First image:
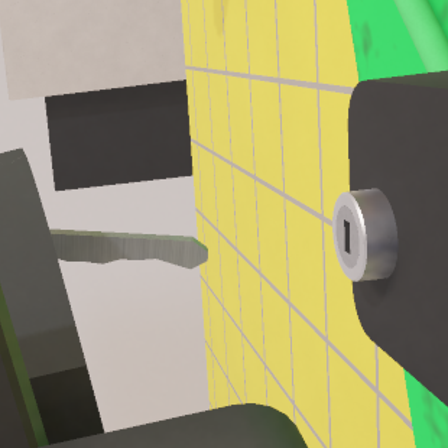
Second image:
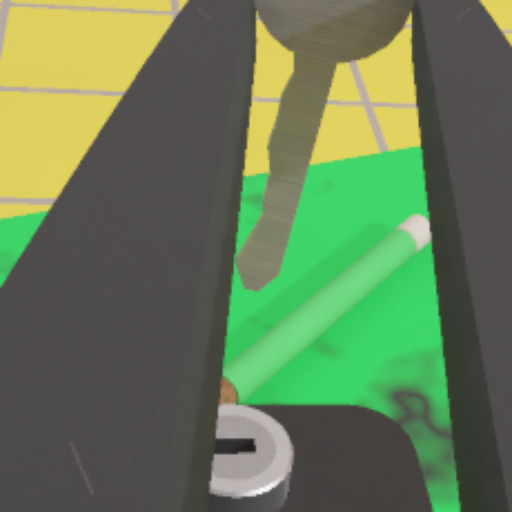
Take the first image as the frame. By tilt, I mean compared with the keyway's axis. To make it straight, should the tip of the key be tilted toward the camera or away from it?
The tip should be tilted 4° away from the camera.

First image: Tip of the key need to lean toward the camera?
No

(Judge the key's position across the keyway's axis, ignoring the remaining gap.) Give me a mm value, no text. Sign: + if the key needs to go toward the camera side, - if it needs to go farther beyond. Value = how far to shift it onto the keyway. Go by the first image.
0.6

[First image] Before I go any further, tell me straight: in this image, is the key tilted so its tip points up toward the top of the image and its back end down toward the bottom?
No

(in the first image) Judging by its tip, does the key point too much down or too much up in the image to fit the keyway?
down

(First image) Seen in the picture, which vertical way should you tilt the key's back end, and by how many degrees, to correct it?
Down, 10°
